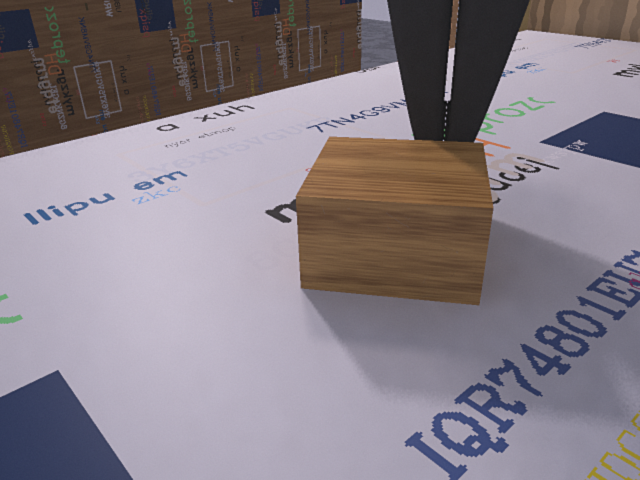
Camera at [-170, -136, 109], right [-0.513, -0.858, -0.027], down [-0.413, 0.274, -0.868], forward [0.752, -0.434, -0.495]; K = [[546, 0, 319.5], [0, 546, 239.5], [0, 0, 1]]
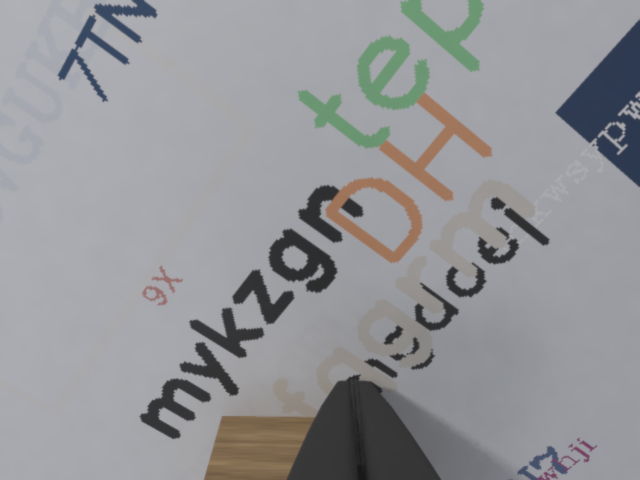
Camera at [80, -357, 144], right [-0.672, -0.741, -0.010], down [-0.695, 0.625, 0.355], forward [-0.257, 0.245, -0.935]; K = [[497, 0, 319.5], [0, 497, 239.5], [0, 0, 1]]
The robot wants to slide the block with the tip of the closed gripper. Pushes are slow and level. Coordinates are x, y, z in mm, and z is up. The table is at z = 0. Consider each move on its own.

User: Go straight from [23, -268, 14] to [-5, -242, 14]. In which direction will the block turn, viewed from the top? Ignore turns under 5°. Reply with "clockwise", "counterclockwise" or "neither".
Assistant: counterclockwise

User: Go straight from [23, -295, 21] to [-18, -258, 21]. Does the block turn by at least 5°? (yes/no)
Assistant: no

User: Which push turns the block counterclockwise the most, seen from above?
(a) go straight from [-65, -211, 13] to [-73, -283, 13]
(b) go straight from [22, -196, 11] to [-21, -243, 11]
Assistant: (a)

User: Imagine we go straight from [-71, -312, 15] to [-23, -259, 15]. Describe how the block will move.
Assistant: It slides, and turns counterclockwise by about 20° (seen from above).

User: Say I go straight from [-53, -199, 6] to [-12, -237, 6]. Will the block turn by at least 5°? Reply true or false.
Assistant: true

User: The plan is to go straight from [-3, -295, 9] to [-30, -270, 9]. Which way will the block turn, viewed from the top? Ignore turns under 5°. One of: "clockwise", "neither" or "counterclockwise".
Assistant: clockwise

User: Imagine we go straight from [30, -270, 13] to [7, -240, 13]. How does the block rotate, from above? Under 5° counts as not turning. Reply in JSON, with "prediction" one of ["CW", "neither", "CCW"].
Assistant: {"prediction": "CCW"}

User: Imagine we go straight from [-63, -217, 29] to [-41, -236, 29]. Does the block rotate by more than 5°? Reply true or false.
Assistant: false

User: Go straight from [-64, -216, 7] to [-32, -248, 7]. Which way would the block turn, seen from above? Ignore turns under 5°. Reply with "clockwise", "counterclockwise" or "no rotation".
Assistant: no rotation

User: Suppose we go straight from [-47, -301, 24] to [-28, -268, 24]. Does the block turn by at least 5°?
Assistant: Yes

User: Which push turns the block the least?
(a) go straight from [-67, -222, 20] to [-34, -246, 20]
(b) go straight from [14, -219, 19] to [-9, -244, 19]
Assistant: (a)
